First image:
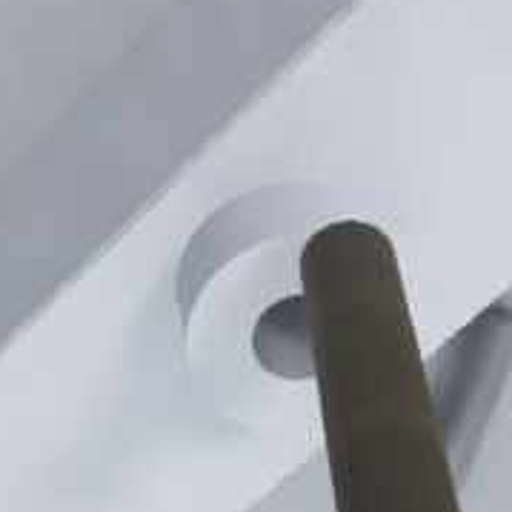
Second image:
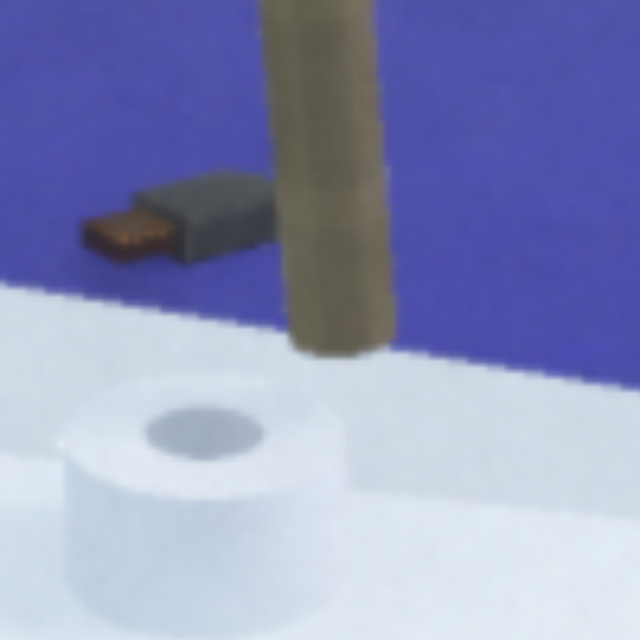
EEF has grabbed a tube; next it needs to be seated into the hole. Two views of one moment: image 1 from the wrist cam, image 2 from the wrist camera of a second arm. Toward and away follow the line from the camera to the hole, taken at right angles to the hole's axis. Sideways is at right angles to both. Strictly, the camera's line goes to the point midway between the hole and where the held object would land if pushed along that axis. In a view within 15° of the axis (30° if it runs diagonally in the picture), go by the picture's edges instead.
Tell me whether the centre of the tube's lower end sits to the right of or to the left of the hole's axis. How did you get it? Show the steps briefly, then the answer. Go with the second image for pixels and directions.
Tip at [343, 336], hole at [204, 432]
Gap along the axis ≈ 7.1 mm
Pushed straight in, it lands at [341, 413]
Its miss has a component of 136.2 px right
Scale that way ≈ 11.93 px/mm
Offset = 136.2 / 11.93 = 11.4 mm
=> Right

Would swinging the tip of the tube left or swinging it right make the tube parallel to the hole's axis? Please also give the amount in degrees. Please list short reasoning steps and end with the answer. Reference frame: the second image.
Tip at [343, 336]
20 mm back along its center line: [324, 109]
If it were straight, that would be at [350, 108]
The difference has a component of 26.0 px left
At about 12.42 px/mm, that's 26.0 / 12.42 = 2.1 mm
Its tail end leans asin(2.1 / 20) = 6° that way, so its tip points right
=> 6° left

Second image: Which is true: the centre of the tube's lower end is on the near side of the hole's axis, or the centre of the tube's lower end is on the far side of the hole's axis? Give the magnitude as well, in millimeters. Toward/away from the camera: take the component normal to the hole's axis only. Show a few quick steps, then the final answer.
The second image: tip at [343, 336], hole at [204, 432]
The first image: tip at [347, 262], hole at [300, 338]
Let g be the gap along the axis, d the offset away from the second image's camera, and s the offset to the right in the second image
s ≈ 11.4 mm
In the second image it looks 8.1 mm out along the axis: 0.9 g + 0.44 d - 0.01 s = 8.1
In the first image it looks -5.5 mm out along the axis: 0.5 g - 0.68 d - 0.54 s = -5.5
Solving: g = 7.1 mm, d = 4.2 mm
=> 4.2 mm to the far side
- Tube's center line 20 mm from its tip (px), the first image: [371, 382]
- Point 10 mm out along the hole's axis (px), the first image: [315, 386]
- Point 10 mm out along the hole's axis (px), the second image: [205, 322]
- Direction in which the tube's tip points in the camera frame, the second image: [0.09, 0.93, 0.37]
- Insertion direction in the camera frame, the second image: [-0.02, 0.93, 0.37]
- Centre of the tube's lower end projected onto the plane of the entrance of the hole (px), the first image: [335, 231]

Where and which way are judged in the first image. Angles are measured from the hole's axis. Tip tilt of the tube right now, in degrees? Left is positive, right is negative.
-5°

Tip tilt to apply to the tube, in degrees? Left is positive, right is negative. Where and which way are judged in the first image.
+5°
